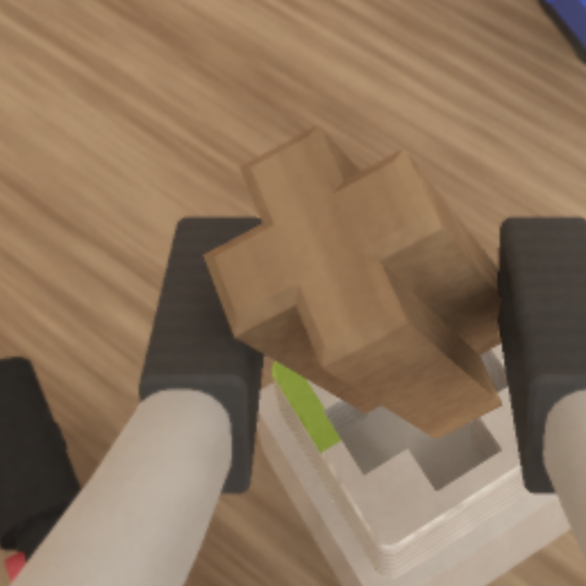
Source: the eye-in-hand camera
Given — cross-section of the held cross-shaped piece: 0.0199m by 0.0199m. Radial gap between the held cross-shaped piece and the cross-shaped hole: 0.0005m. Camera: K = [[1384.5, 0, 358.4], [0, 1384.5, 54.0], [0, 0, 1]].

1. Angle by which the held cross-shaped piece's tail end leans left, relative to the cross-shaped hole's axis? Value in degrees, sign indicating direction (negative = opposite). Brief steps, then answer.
Tip at [433, 341]
30 mm back along its center line: [354, 271]
If it were straight, that would be at [438, 206]
The difference has a component of 82.3 px left
At about 10.86 px/mm, that's 82.3 / 10.86 = 7.6 mm
Its tail end leans asin(7.6 / 30) = 15° that way, so its tip points right
So: +15

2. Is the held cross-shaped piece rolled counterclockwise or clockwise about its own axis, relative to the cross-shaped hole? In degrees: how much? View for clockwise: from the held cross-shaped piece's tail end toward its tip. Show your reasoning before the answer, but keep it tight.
Across its tip, its midline runs from [364, 377] to [504, 304]
Matched to the cross-shaped hole, that would run from [370, 389] to [497, 293]
So it's rolled about 10° clockwise
So: clockwise, 10 deg

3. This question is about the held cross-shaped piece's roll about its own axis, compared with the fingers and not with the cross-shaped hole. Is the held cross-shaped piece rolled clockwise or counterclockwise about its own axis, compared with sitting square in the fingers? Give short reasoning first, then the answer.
Across its tip, its midline runs from [364, 377] to [504, 304]
Square in the fingers, that would run from [357, 346] to [512, 336]
So it's rolled about 23° counterclockwise
So: counterclockwise

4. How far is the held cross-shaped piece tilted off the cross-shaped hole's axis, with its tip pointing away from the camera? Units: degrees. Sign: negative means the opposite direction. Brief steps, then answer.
Tip at [433, 341]
30 mm back along its center line: [354, 271]
If it were straight, that would be at [438, 206]
The difference has a component of 59.3 px toward the camera
At about 9.64 px/mm, that's 59.3 / 9.64 = 6.2 mm
Its tail end leans asin(6.2 / 30) = 12° that way, so its tip points away from the camera
So: +12

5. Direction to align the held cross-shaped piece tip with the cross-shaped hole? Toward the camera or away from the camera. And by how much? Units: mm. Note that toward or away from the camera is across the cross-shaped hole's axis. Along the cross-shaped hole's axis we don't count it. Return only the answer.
toward, 1.2 mm

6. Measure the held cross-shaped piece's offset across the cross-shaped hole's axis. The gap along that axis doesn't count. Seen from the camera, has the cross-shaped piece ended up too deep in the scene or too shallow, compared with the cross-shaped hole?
Too deep

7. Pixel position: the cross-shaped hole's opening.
[419, 396]

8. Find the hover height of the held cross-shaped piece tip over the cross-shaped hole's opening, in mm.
12.9 mm

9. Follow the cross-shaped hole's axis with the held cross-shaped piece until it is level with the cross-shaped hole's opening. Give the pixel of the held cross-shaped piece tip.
[432, 387]

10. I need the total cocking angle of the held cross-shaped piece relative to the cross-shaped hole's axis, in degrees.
19 deg
